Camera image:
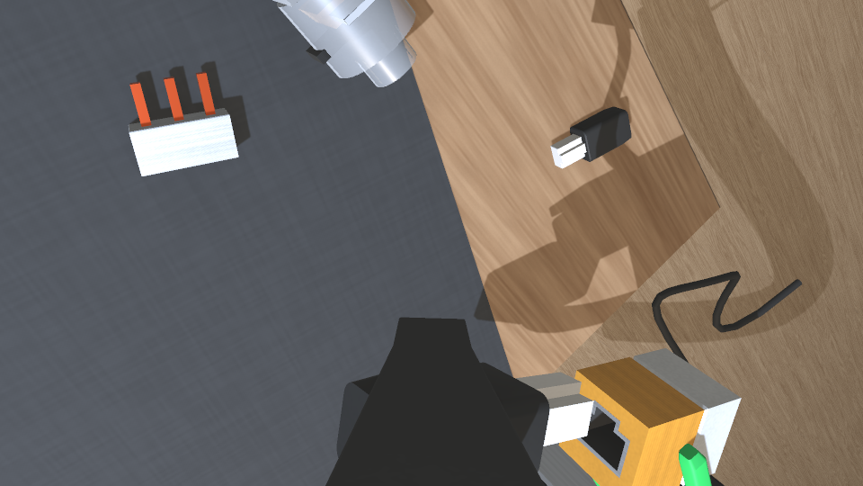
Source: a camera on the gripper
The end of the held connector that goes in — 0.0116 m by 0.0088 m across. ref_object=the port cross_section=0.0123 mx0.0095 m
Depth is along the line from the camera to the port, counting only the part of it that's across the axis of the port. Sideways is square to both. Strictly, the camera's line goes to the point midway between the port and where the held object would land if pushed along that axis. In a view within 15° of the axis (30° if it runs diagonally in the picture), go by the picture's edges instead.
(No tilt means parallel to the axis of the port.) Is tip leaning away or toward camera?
away
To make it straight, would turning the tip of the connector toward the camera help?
Yes
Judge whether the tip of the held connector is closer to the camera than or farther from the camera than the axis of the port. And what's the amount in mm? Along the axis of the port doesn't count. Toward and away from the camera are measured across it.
Closer, 11.7 mm
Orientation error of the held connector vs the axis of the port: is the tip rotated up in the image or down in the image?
Down
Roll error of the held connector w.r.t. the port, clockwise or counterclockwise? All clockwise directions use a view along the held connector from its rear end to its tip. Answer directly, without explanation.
Counterclockwise
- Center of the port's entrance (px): (599, 437)
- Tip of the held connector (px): (566, 405)
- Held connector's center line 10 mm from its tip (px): (528, 412)
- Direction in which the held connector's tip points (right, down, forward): [0.79, 0.03, 0.61]
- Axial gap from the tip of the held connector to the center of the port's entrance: 14.8 mm
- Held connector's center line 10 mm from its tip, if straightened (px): (523, 417)
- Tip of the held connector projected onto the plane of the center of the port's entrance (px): (624, 389)
